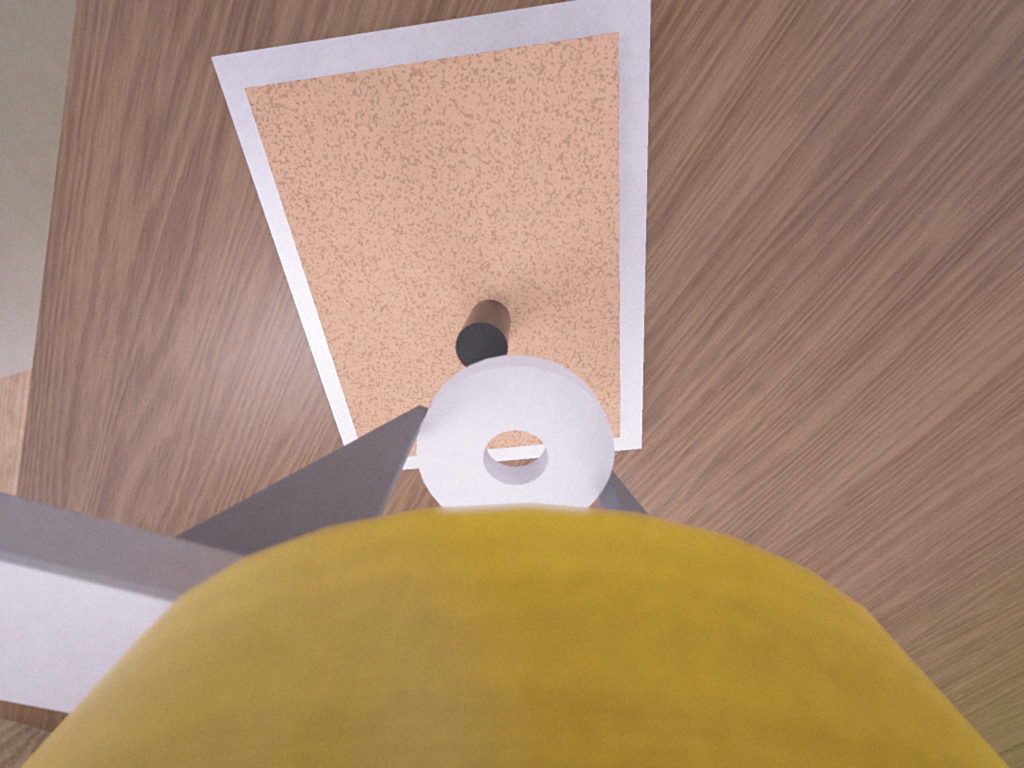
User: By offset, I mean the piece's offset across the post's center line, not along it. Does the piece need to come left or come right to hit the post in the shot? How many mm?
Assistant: Left, 13.3 mm

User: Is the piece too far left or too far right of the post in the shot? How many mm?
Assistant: Right, 13.3 mm

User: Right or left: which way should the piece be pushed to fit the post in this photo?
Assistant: It should be pushed to the left.

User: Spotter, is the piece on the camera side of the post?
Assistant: No

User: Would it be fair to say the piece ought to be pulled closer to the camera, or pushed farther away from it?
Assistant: pulled
